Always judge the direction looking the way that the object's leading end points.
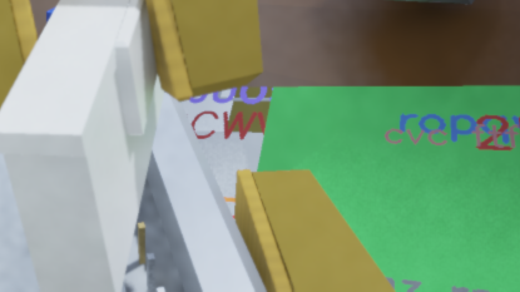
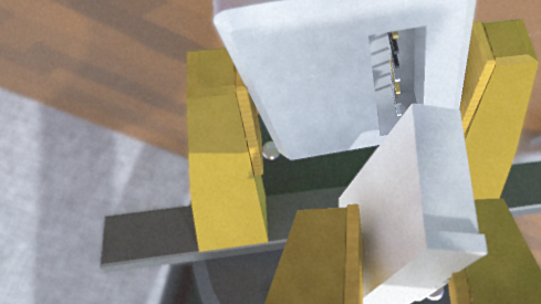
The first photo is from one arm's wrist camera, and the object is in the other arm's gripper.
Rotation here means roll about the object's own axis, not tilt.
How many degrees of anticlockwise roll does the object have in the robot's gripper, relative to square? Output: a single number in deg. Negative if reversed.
-22

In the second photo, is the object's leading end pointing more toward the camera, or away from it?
away

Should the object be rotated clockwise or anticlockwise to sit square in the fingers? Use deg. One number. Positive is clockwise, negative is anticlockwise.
-22
